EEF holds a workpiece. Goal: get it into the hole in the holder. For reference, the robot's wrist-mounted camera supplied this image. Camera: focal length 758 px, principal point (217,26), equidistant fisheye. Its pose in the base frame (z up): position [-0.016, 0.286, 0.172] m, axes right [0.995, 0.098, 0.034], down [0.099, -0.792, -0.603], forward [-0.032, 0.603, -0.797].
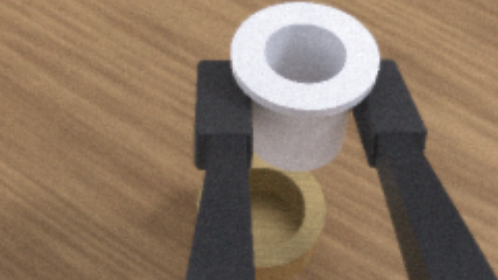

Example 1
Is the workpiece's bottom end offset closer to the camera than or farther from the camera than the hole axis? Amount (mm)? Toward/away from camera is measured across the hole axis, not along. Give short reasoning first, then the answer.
Lower end at (295,131), hole at (261,206)
Gap along the axis ≈ 31.4 mm
Pushed straight in, it lands at (278,198)
Its miss has a component of 11.4 px farther from the camera
Scale that way ≈ 4.03 px/mm
Offset = 11.4 / 4.03 = 2.8 mm
So: farther, 2.8 mm
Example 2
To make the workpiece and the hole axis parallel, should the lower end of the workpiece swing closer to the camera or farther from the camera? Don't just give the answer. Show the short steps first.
Lower end at (295,131)
20 mm back along its center line: (304,58)
If it were straight, that would be at (310,72)
The difference has a component of 14.0 px farther from the camera
At about 4.84 px/mm, that's 14.0 / 4.84 = 2.9 mm
Its rear end leans asin(2.9 / 20) = 8° that way, so its lower end points closer to the camera
So: farther
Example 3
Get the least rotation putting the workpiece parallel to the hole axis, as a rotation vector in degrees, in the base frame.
[9, 3, 0]
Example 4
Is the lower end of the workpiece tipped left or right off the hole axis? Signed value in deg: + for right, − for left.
4
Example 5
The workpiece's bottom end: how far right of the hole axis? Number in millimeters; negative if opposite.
3.3
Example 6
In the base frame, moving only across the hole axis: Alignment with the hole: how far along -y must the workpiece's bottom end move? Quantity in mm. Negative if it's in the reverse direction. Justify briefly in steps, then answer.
Move right ≈ -3.3 mm, along [0.99, -0.15, 0.00]
Move farther from the camera ≈ -2.8 mm, along [0.15, 0.99, 0.00]
y: -3.3 × -0.15 + -2.8 × 0.99 = -2.3 mm
So: 2.3
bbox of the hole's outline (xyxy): [217, 167, 305, 247]
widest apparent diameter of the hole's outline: 88 px
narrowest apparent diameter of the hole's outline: 79 px
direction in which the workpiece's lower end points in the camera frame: [0.00, 0.72, 0.69]
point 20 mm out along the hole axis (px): (270,167)
